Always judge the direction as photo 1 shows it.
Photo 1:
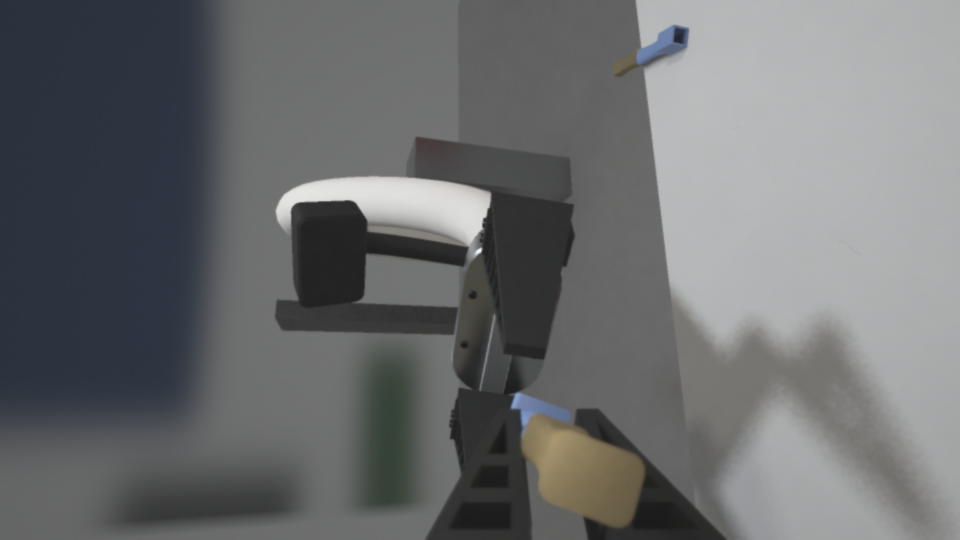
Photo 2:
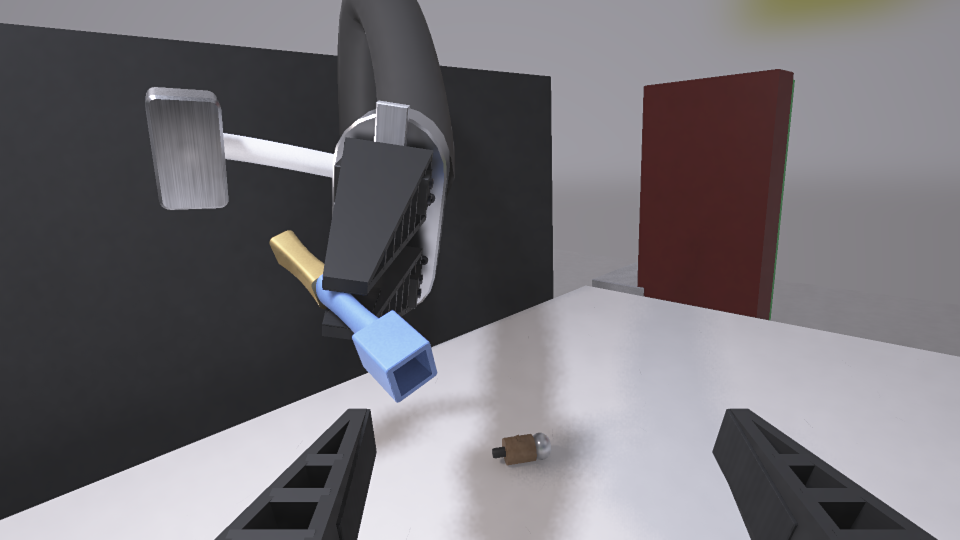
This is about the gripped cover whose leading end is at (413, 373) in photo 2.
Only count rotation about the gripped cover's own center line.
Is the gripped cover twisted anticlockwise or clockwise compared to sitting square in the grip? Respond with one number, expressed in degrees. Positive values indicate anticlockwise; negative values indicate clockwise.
-20
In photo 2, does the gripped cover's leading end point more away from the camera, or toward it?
Toward
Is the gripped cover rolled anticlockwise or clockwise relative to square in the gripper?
Clockwise
